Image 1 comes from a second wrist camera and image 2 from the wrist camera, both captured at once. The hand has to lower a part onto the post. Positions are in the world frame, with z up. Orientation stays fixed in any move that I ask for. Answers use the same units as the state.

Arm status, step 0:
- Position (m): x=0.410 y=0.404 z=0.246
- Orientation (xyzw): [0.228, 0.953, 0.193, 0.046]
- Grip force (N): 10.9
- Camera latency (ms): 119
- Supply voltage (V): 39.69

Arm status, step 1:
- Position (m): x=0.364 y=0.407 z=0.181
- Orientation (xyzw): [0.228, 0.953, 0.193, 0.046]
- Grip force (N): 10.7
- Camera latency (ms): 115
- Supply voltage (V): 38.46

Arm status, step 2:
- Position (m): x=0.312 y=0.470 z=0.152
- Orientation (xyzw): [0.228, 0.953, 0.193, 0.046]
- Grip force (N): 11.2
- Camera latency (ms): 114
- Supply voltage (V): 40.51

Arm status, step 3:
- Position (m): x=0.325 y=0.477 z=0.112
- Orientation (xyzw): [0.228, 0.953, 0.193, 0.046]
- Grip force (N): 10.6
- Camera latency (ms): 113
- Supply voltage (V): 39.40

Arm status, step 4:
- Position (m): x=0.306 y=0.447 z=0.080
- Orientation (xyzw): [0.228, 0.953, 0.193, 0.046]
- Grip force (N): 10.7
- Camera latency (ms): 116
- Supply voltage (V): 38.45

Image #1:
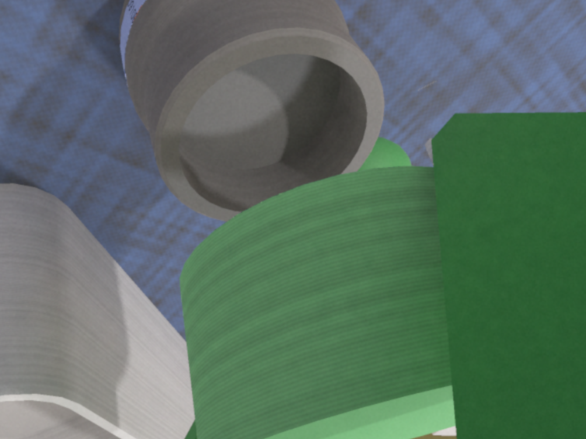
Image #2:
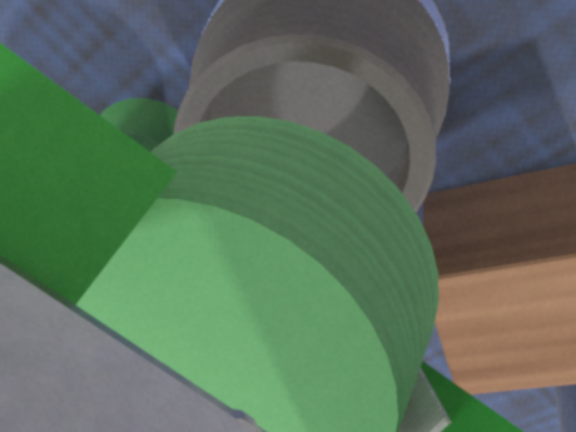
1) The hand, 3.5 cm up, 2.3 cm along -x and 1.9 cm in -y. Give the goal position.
x=0.283 y=0.428 z=0.115
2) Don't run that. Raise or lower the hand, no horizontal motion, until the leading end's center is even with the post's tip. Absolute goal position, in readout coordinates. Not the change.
x=0.306 y=0.447 z=0.047
